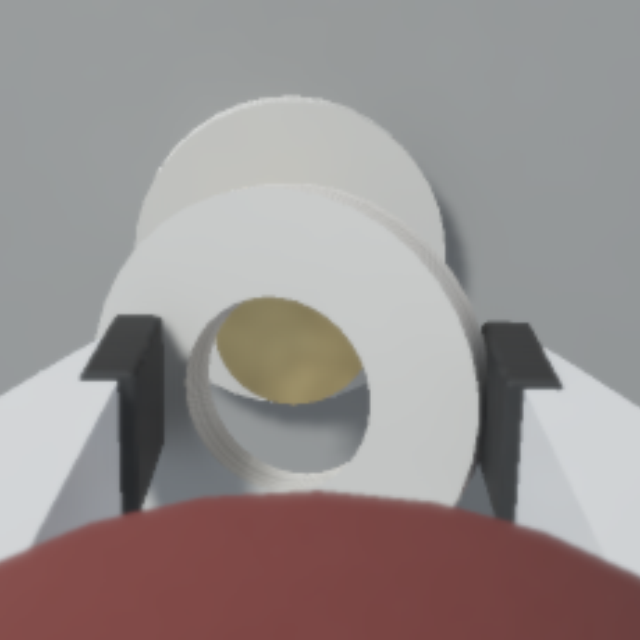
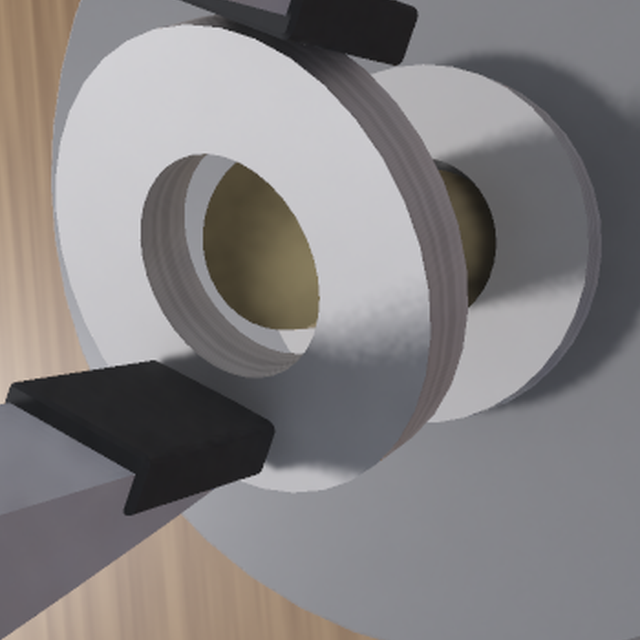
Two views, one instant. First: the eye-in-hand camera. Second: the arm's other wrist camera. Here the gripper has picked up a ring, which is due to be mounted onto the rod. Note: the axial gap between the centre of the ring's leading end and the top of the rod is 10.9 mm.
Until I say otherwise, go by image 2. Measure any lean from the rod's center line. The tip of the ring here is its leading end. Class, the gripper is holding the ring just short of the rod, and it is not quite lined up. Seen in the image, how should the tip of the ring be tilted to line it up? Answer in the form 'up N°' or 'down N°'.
down 19°

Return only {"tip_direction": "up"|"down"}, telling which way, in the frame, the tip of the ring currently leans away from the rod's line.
{"tip_direction": "up"}
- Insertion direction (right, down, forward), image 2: [0.40, 0.04, 0.92]
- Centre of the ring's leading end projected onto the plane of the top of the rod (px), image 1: (294, 356)
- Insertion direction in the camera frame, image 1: [-0.03, -0.30, 0.95]

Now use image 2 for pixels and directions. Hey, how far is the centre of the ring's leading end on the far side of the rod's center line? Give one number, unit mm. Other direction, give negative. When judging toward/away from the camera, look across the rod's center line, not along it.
-4.1
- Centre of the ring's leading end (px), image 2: (268, 247)
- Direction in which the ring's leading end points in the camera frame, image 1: [0.35, -0.19, 0.92]
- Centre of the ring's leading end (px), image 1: (296, 381)

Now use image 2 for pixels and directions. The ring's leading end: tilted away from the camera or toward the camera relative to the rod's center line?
Toward

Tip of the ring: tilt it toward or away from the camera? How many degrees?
Away, 12°
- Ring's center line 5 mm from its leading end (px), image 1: (282, 390)
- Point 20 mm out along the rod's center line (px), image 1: (297, 374)
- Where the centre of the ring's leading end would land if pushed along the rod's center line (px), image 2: (311, 248)
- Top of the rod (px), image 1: (294, 328)
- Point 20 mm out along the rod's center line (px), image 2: (198, 232)
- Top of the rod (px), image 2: (283, 236)
